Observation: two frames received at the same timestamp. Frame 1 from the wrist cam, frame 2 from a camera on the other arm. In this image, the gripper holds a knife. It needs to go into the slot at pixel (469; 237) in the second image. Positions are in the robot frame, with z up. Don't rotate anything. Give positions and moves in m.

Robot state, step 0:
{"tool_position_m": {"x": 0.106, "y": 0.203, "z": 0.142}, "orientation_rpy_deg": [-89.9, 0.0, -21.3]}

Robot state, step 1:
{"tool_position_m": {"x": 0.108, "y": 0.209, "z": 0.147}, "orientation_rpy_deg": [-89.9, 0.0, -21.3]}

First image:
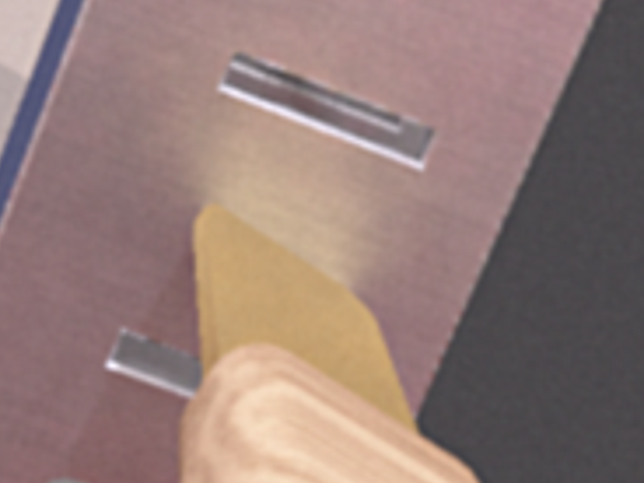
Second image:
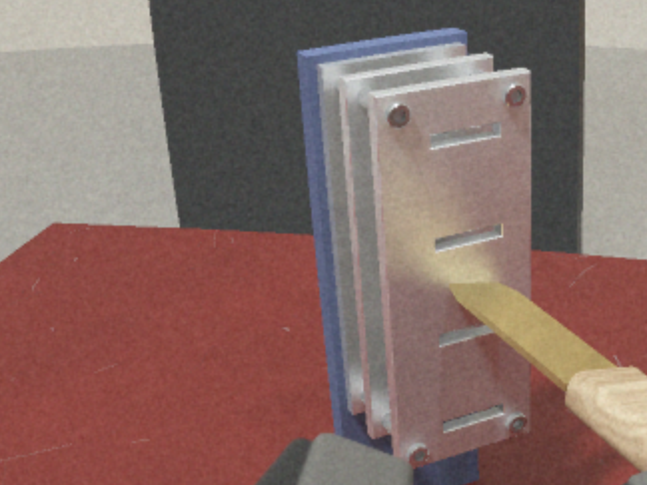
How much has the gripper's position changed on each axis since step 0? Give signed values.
{"x": 0.002, "y": 0.006, "z": 0.005}

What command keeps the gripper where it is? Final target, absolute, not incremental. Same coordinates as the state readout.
{"x": 0.108, "y": 0.209, "z": 0.147}

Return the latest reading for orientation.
[-89.9, 0.0, -21.3]
